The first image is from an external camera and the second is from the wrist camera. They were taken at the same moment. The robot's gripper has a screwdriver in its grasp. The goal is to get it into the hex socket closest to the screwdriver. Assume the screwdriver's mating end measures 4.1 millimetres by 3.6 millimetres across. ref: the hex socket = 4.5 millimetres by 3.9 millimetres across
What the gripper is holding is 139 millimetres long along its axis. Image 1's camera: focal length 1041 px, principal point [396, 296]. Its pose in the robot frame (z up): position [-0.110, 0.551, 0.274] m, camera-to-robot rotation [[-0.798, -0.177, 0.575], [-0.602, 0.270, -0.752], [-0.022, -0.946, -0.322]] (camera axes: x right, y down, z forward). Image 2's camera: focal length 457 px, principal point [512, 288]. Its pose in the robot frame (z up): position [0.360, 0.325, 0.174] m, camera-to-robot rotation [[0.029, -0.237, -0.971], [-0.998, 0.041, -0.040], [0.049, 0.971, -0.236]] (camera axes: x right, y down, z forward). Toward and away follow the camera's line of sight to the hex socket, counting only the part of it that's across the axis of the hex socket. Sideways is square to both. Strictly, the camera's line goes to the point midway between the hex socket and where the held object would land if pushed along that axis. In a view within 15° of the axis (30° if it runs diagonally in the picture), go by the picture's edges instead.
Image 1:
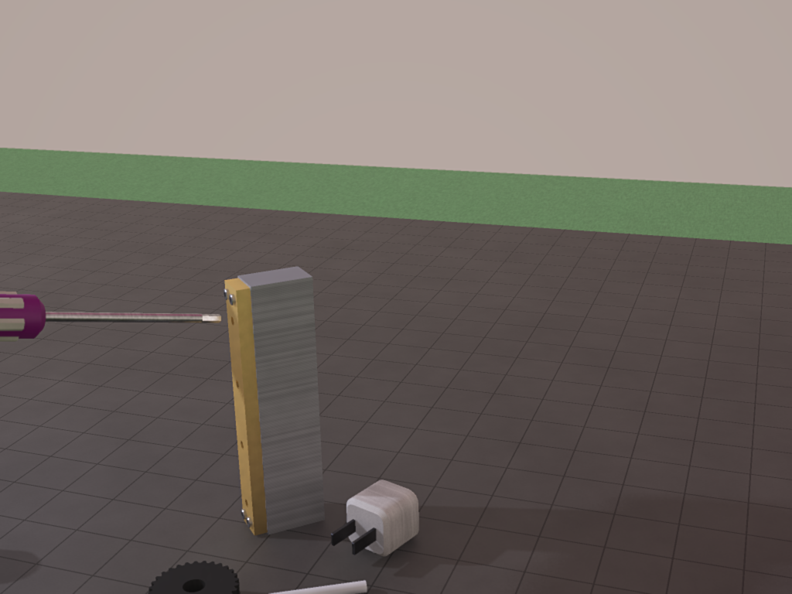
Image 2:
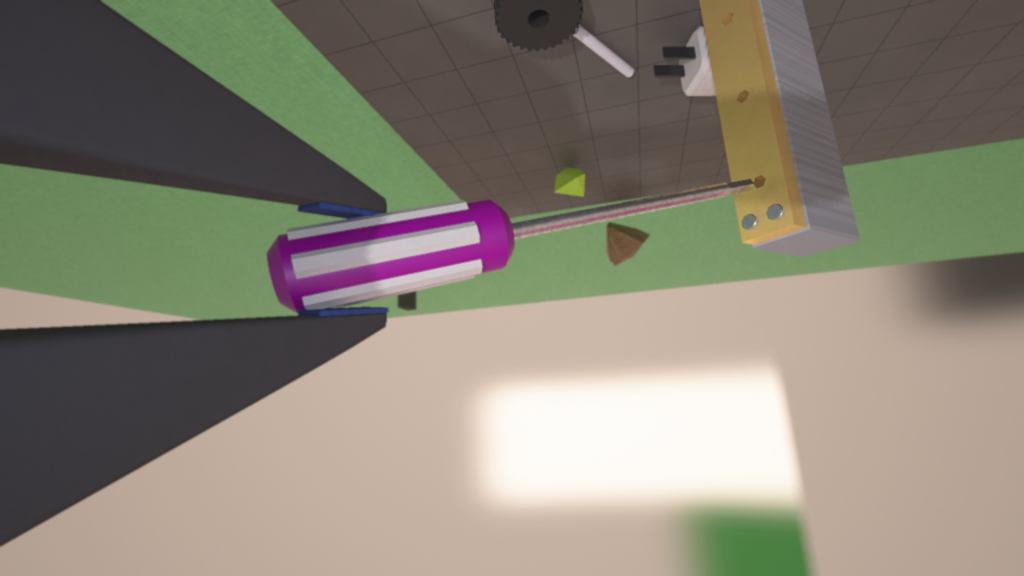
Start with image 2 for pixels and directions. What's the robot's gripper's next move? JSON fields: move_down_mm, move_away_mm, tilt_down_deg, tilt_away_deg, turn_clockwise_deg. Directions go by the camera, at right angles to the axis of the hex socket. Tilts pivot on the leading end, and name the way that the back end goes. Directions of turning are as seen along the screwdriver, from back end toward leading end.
{"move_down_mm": -1.7, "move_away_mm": 1.6, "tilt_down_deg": -19, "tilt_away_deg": -1, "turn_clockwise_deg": -13}
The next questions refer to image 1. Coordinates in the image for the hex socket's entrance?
[232, 321]
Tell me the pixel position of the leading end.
[219, 318]
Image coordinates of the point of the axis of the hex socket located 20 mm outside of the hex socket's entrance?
[190, 328]
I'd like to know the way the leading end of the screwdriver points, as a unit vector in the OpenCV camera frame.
[0.76, 0.02, 0.65]
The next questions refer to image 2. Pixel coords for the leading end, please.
[749, 184]
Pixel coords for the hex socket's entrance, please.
[759, 181]
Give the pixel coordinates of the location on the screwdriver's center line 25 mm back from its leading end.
[687, 197]
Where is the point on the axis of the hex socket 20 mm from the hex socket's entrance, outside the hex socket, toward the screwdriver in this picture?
[718, 169]
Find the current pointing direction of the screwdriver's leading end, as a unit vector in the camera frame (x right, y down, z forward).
[0.92, -0.22, 0.33]
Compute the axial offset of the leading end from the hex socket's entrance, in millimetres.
5.9
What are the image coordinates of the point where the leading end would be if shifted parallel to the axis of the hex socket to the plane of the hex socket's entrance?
[760, 188]
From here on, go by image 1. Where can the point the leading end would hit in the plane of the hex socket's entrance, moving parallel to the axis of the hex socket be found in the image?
[232, 316]
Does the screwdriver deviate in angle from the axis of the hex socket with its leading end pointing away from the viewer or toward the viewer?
away
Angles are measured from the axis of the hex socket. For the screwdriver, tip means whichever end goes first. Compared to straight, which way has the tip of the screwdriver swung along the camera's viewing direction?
Away from the camera
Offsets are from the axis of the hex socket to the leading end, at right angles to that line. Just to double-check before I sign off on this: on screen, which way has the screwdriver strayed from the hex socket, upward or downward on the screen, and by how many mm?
Upward, 2.2 mm
